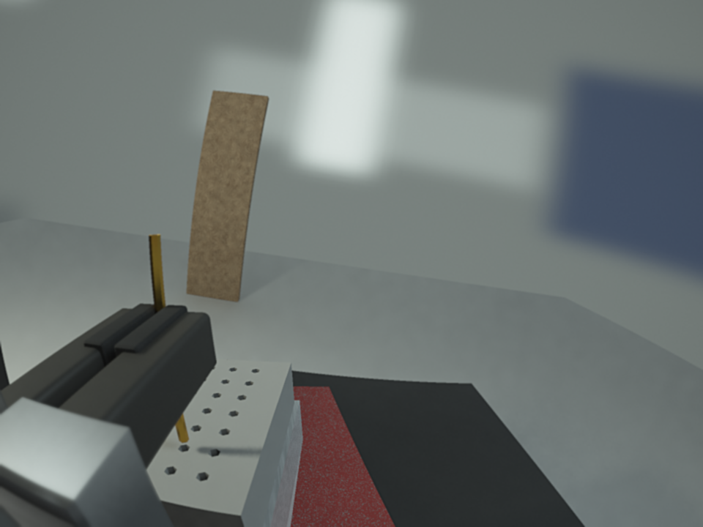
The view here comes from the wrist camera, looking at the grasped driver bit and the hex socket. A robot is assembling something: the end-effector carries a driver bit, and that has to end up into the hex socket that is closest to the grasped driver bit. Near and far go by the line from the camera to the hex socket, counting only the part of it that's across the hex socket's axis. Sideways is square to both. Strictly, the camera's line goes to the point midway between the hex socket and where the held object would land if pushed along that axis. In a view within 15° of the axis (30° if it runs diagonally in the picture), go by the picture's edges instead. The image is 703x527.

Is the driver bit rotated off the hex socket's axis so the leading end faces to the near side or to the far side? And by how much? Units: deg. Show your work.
If it were straight, the driver bit would be seen about 53° from end-on
It's seen about 56° from end-on
Its back end leans 56 - 53 = 3° to the far side, so its leading end points to the near side
Answer: 3 deg to the near side
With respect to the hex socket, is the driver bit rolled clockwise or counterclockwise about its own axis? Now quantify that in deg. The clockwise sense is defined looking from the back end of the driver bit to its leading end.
Unclear from this view: probably between 5 deg clockwise and 32 deg counterclockwise. I'd look again from closer, or from another side.
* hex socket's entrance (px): (184, 448)
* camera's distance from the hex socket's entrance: 12.8 cm
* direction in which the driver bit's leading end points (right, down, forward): [0.00, 0.99, 0.13]
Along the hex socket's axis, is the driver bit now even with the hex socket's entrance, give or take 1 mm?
no
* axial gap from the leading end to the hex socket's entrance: 3.5 mm
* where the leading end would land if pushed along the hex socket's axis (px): (186, 448)
